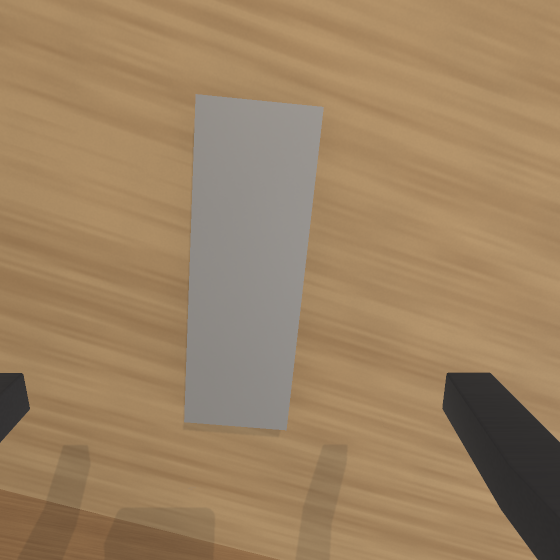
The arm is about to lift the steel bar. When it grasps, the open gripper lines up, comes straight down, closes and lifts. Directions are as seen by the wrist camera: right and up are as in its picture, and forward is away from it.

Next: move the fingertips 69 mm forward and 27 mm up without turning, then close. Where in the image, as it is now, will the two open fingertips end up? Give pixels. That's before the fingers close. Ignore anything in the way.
(127, 274) and (379, 274)

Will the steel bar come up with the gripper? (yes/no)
yes

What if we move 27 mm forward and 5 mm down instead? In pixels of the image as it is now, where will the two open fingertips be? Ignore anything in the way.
(79, 385) and (411, 385)
